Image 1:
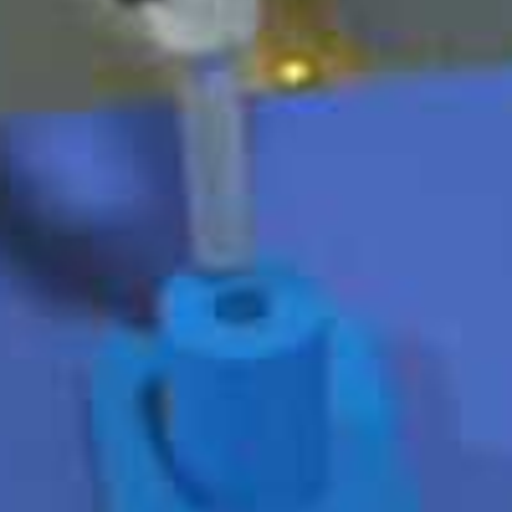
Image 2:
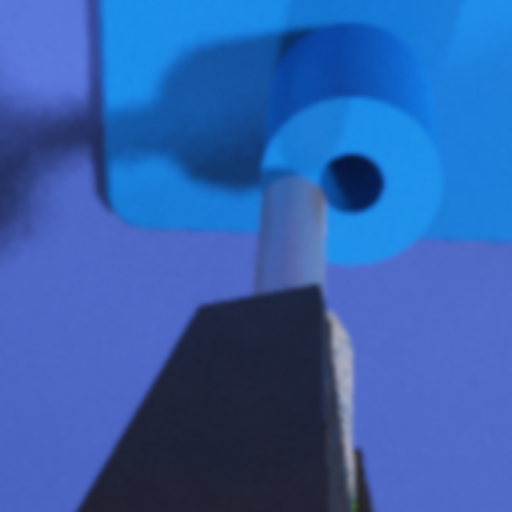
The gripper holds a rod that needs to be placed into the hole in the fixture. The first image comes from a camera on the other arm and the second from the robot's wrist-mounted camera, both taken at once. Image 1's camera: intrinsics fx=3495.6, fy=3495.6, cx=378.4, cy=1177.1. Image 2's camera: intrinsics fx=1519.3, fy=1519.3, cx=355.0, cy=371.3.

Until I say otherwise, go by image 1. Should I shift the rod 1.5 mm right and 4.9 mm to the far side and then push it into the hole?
No. That move goes the wrong way. Move the rod 1.5 mm right and 4.9 mm to the near side. Then push it straight in.
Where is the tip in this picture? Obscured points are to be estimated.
x=223, y=259
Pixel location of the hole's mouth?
x=242, y=305
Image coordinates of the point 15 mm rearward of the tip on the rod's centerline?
x=212, y=124
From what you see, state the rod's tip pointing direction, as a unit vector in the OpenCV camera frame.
[0.03, 0.63, 0.78]
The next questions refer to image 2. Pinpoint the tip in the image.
x=293, y=201
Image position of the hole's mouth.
x=351, y=183
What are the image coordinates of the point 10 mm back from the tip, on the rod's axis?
x=290, y=255
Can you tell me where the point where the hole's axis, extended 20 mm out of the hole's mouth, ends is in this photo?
x=353, y=290
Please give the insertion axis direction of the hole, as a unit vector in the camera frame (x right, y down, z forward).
[-0.01, -0.51, 0.86]
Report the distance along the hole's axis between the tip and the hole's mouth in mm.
1.8 mm
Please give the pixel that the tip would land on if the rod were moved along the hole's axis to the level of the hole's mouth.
x=294, y=193
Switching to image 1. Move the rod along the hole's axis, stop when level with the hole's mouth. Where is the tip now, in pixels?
x=224, y=275
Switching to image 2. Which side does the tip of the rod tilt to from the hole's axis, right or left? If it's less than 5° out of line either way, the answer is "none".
none
